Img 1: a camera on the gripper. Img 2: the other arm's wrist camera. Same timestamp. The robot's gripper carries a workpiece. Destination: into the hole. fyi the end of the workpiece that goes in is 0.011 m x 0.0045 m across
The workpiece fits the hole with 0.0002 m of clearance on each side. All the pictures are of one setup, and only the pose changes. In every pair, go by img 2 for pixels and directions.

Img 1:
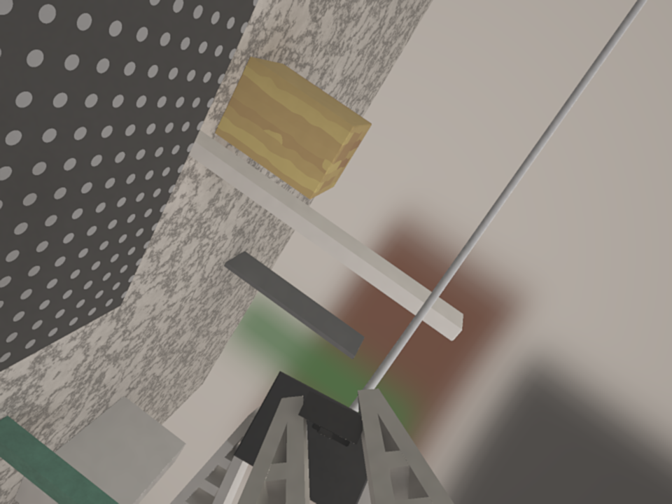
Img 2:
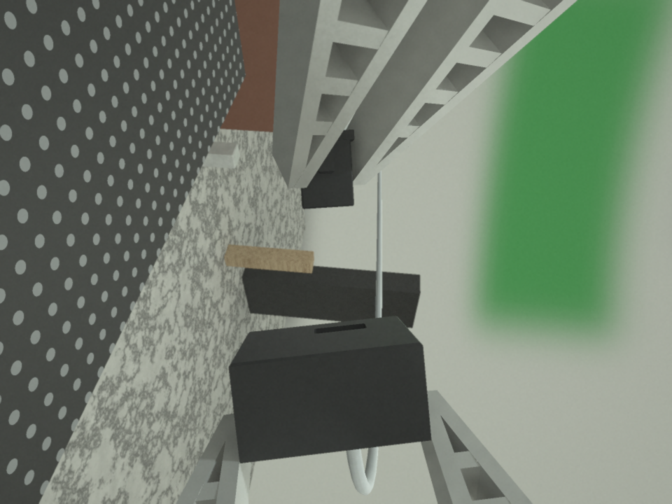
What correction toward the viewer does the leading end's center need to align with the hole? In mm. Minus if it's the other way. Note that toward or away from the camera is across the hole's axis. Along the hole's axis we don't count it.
-0.1
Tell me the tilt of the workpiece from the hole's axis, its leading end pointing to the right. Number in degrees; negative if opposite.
-2
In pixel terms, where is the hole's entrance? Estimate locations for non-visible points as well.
(340, 328)
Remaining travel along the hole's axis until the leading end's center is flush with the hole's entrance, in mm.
26.4 mm

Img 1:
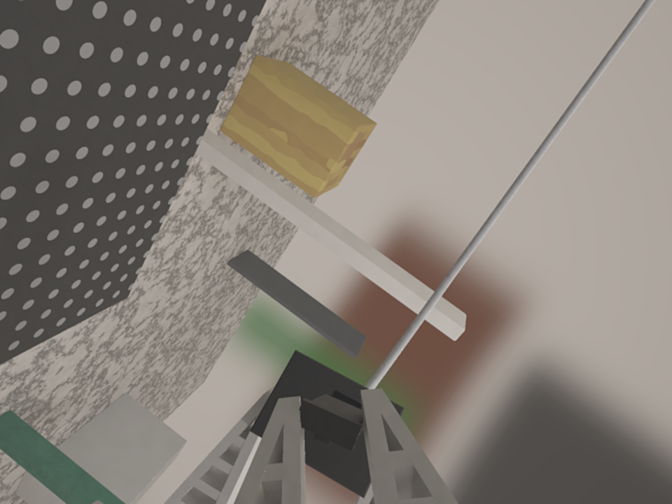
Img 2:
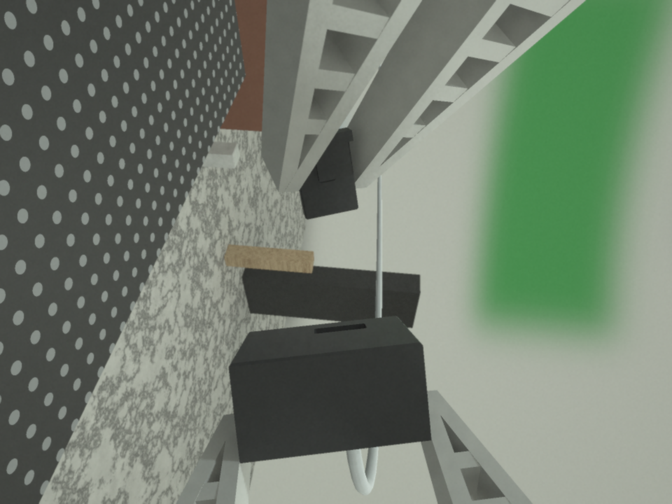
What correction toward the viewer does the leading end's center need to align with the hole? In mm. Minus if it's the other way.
-4.4
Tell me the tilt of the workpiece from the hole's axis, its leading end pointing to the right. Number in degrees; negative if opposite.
4
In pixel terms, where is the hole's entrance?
(340, 328)
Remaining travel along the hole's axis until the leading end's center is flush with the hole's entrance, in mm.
25.3 mm
